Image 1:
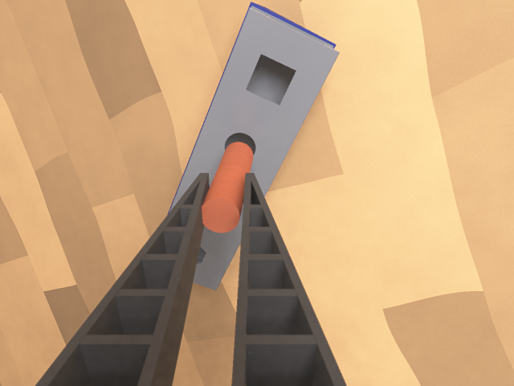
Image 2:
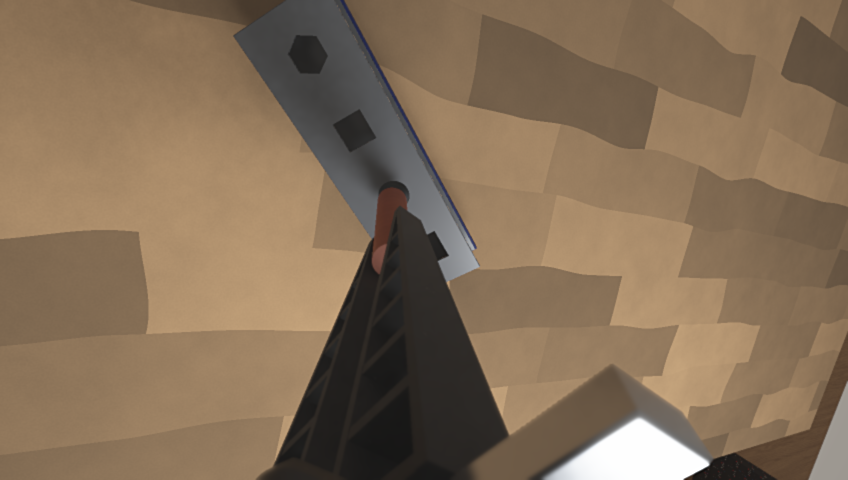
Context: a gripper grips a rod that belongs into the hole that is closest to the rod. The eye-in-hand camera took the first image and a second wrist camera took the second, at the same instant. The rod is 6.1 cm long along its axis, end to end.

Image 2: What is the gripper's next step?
Tilt the rod's tail end 2° left, pivoting on its leading end. Move the rod 0.0006 m right. Then push it straight in.
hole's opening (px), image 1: [240, 147]
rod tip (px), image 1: [238, 155]
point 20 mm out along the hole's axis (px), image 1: [237, 162]
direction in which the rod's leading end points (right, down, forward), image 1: [0.07, -0.45, 0.89]
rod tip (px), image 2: [392, 201]
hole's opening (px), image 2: [393, 195]
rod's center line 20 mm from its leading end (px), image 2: [392, 217]
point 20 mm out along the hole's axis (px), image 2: [392, 210]
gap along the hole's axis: 0.0093 m
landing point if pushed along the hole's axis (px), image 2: [392, 194]
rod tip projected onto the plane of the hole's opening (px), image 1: [240, 149]
